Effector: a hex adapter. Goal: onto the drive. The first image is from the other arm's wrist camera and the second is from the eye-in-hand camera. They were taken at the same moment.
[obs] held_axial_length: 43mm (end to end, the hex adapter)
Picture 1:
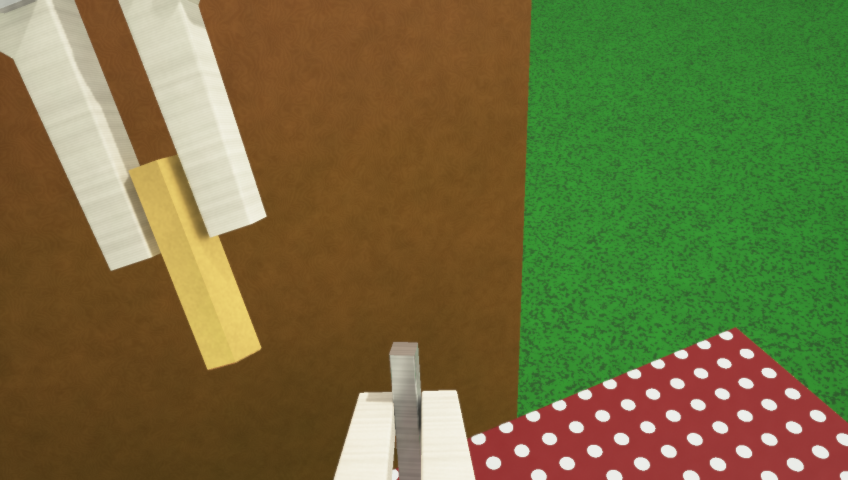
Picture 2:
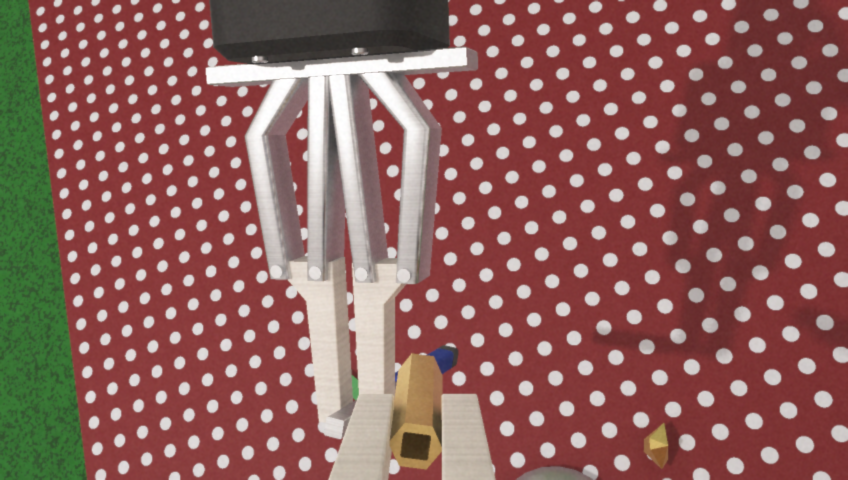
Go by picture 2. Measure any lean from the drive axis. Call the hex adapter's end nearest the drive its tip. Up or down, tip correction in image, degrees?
Down 13°
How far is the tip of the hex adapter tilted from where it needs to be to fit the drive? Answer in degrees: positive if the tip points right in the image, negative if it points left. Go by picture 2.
-15°
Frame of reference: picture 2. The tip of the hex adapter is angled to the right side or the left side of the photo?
It is angled to the left side.
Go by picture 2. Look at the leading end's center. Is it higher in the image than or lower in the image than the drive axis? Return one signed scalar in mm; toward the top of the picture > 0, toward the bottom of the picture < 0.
+23
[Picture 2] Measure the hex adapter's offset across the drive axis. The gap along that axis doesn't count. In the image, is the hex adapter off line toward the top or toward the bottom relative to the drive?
Toward the top
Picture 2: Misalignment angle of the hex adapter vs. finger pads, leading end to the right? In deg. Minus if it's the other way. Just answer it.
0
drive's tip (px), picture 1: [403, 348]
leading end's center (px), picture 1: [234, 356]
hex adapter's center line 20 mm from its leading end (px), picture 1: [199, 268]
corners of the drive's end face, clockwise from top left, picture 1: [393, 341], [418, 342], [414, 355], [388, 355]
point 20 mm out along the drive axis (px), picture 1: [398, 275]
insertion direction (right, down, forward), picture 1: [0.05, 0.93, 0.37]
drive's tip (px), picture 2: [333, 427]
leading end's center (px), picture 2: [420, 372]
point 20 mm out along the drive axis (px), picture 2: [306, 445]
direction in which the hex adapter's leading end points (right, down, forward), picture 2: [0.03, -0.23, 0.97]
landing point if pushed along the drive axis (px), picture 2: [433, 363]
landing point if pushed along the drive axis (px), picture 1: [244, 412]
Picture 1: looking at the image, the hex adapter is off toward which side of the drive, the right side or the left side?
the left side
